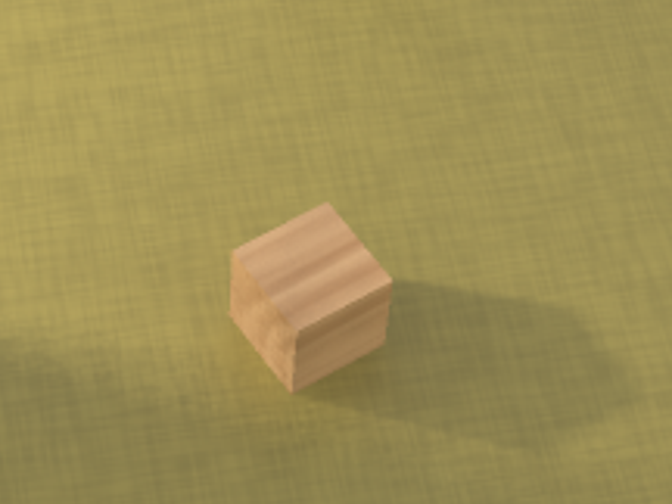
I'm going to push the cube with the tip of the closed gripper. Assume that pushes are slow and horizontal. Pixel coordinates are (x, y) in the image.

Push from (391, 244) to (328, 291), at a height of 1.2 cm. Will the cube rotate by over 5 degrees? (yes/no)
no
